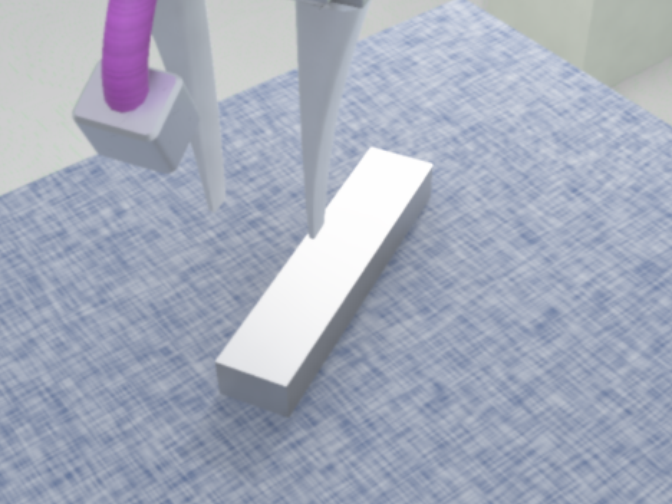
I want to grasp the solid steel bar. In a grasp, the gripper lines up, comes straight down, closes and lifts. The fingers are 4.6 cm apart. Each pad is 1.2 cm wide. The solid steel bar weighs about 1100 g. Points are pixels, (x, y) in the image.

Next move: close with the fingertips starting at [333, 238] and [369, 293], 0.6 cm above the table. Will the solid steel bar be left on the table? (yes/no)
yes
